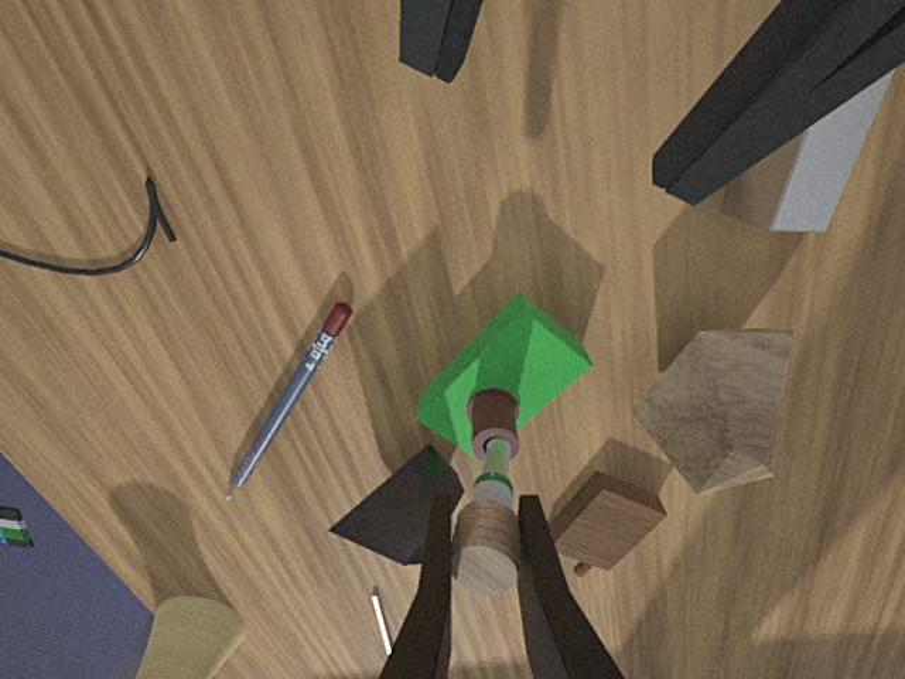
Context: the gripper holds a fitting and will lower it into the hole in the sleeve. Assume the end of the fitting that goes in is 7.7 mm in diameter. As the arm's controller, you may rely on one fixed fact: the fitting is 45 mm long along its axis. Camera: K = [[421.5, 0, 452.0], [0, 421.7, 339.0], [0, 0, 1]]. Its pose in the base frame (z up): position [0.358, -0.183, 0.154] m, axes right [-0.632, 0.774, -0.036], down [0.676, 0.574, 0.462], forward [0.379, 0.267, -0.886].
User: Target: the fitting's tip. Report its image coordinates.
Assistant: (498, 447)
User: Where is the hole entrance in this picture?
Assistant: (495, 446)
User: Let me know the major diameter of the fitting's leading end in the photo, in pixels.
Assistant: 24 px
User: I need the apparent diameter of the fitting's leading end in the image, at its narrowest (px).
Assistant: 20 px
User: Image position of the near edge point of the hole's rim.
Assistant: (494, 437)
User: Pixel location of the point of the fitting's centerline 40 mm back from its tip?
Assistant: (485, 551)
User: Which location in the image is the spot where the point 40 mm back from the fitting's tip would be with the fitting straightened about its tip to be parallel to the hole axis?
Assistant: (509, 564)
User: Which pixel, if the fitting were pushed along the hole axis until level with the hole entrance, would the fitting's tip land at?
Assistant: (497, 428)
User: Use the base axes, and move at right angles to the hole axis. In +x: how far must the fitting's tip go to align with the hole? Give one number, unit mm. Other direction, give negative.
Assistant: 6
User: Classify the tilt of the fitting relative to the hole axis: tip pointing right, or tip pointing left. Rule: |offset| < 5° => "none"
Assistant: Right
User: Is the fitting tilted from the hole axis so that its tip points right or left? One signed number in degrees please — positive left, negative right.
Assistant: -8
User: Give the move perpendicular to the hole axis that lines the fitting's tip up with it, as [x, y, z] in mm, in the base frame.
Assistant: [6.5, 5.2, 0.0]
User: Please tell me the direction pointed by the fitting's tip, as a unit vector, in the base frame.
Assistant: [-0.02, 0.16, -0.99]
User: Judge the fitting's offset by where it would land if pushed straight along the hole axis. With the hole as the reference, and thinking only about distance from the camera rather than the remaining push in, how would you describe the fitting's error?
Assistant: Closer to the camera than the target
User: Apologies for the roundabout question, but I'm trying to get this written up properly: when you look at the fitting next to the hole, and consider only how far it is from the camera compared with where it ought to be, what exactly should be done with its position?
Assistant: Move it farther from the camera
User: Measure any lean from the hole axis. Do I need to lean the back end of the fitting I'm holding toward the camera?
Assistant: No.
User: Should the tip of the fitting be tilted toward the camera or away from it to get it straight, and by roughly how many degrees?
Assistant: Toward the camera, 6°
